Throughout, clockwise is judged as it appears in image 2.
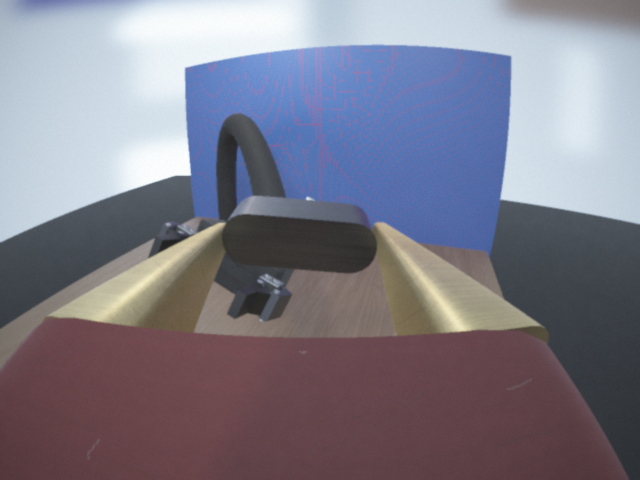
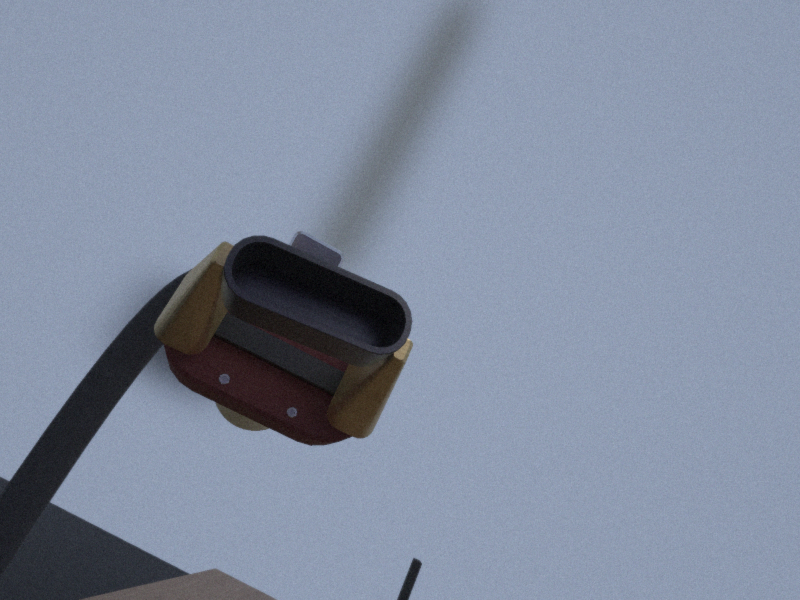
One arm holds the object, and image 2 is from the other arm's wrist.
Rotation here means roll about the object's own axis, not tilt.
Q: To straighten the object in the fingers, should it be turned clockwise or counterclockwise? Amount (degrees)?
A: clockwise, 5°
